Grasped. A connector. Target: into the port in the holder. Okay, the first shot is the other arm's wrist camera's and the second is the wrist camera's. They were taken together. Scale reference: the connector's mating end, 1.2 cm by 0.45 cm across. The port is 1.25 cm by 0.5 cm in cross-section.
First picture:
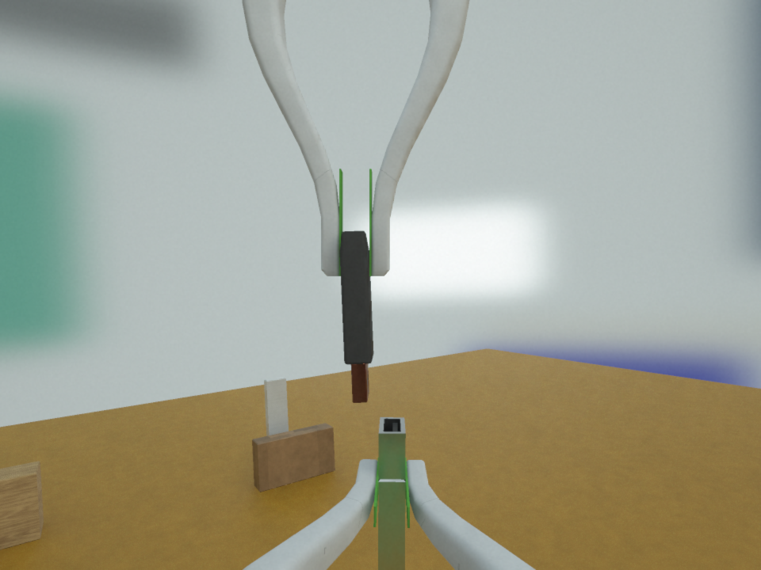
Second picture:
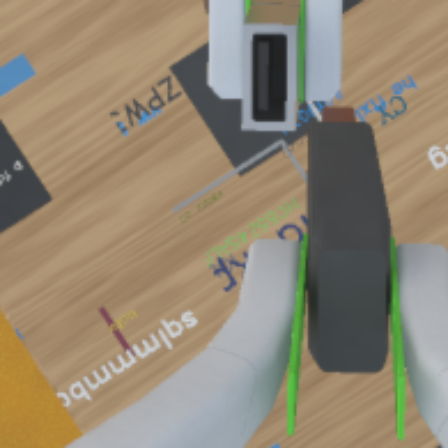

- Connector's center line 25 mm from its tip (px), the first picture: x=357, y=318
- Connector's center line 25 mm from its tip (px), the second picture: x=343, y=215
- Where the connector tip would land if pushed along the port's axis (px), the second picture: x=337, y=136
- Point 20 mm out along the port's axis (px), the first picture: x=392, y=357
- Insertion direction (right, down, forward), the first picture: [0.00, 1.00, 0.02]
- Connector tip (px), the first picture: x=361, y=397
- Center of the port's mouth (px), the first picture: x=392, y=424
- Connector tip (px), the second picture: x=337, y=150

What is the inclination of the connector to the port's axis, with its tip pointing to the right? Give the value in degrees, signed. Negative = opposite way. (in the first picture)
2.5

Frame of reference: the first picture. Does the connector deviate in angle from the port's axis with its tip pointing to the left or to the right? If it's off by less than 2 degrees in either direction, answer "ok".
Right

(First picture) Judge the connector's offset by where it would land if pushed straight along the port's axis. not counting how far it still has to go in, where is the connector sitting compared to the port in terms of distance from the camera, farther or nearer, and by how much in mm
farther, 8.5 mm

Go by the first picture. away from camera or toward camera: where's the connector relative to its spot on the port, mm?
away from camera, 8.5 mm
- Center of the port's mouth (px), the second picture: x=269, y=77
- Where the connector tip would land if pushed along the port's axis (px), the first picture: x=361, y=416

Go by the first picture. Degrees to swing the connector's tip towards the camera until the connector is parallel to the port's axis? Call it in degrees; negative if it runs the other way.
0.8
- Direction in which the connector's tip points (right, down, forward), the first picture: [0.04, 1.00, 0.03]
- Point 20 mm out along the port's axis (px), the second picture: x=258, y=119
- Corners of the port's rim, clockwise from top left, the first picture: x=384, y=418, x=400, y=418, x=400, y=431, x=383, y=431

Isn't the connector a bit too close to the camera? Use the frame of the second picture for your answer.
No

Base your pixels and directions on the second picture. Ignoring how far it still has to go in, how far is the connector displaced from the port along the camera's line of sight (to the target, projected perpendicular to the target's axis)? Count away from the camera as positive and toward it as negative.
+6.9 mm
